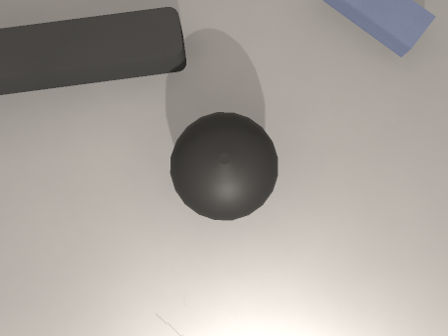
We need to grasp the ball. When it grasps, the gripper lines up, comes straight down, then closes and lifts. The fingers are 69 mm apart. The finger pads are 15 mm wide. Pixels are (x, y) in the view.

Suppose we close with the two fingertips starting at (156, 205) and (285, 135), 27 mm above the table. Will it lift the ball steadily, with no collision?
Yes.
